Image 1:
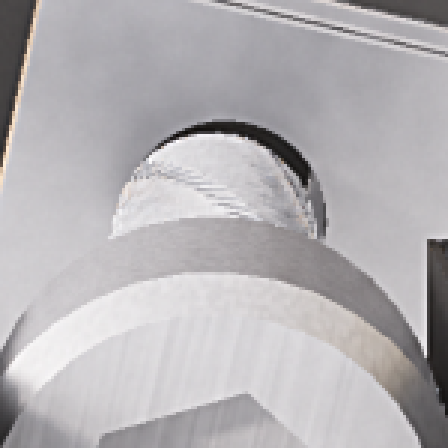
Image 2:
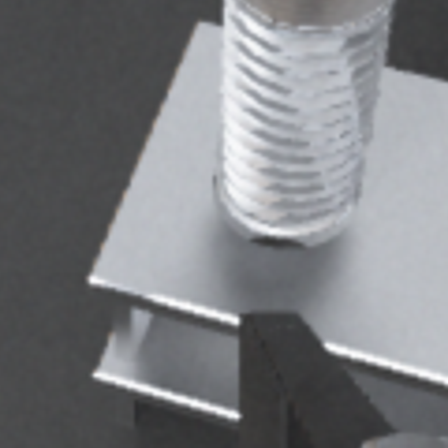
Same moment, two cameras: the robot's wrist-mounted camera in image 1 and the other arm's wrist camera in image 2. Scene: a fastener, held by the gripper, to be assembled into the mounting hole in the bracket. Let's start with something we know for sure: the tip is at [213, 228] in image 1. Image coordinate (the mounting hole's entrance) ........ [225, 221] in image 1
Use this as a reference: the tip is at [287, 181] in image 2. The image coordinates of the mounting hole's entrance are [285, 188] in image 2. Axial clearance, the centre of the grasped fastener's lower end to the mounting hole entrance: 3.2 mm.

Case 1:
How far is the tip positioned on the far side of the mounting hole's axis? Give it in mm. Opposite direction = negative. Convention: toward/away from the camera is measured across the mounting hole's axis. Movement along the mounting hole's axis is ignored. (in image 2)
-1.2

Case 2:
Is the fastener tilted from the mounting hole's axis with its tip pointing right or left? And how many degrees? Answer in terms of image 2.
right, 1°
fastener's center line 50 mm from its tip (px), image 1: [213, 368]
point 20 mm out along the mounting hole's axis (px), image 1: [228, 269]
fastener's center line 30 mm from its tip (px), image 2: [305, 28]
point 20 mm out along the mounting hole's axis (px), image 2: [299, 92]
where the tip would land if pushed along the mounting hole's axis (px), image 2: [285, 195]
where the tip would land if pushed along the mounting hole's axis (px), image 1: [213, 221]
